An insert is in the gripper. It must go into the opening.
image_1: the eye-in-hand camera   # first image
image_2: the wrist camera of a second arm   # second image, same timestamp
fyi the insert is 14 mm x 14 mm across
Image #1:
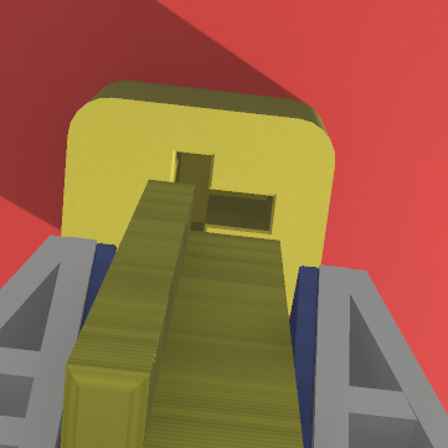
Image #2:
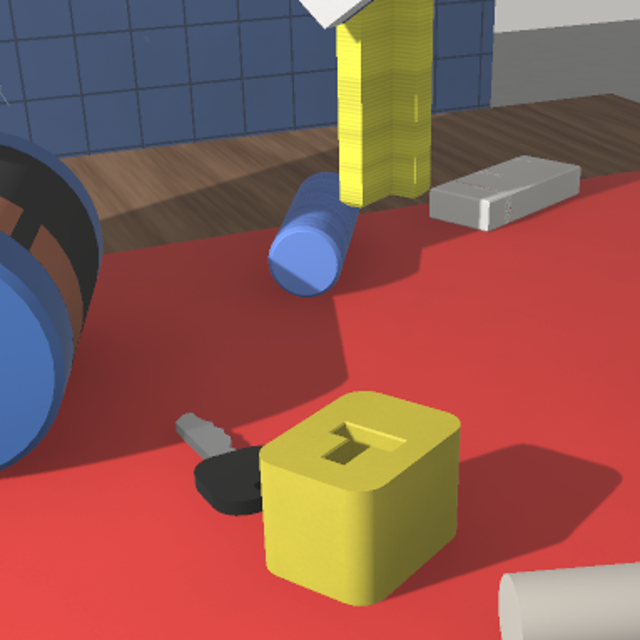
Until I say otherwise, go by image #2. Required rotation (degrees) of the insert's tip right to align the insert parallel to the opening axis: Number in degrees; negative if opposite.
0
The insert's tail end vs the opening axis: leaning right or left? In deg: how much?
0°
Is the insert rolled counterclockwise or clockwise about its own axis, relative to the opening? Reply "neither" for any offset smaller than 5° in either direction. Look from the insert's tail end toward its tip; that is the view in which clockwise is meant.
neither
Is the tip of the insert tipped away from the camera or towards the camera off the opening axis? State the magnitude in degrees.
0°
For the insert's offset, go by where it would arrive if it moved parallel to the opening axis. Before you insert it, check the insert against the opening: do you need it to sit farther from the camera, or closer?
Farther
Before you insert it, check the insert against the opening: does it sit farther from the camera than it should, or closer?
Closer
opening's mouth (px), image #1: (220, 208)
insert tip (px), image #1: (210, 252)
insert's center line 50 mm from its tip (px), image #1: (189, 415)
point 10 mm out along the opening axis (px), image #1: (219, 222)
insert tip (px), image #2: (374, 197)
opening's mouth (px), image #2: (354, 445)
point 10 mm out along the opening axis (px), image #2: (353, 399)
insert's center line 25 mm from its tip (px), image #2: (373, 45)
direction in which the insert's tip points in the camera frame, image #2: [0.02, 0.86, 0.52]
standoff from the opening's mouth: 50.0 mm
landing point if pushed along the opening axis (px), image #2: (375, 450)
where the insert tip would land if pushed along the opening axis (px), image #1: (220, 175)
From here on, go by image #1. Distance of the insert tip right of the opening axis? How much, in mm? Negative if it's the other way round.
-0.1
